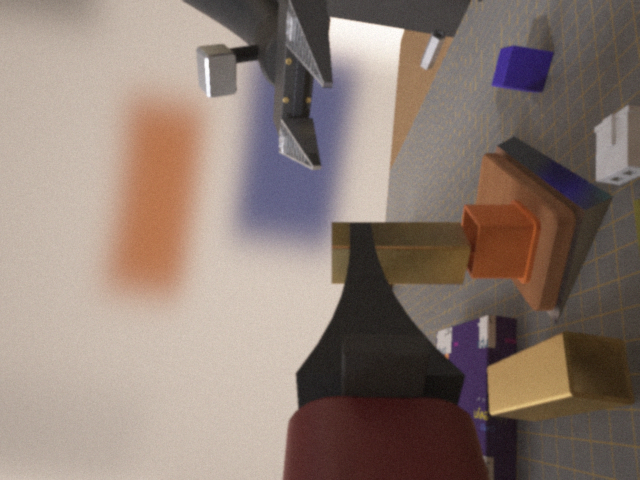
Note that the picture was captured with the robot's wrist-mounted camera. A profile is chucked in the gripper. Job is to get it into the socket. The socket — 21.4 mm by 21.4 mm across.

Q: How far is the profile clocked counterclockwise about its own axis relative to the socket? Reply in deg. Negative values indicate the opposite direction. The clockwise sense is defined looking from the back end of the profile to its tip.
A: -10

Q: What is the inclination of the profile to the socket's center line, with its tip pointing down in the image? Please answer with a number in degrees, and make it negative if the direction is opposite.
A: 0

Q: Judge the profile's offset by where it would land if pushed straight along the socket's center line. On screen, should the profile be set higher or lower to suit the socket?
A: higher

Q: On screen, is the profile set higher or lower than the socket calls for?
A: lower
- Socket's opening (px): (468, 240)
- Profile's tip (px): (461, 252)
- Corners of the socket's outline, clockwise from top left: (464, 208), (478, 227), (471, 274), (459, 251)
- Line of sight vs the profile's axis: 75°
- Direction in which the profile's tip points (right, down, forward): [1.00, 0.00, -0.03]
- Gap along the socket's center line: 3.2 mm
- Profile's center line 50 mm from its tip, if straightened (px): (344, 252)
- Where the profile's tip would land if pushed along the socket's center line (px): (468, 253)
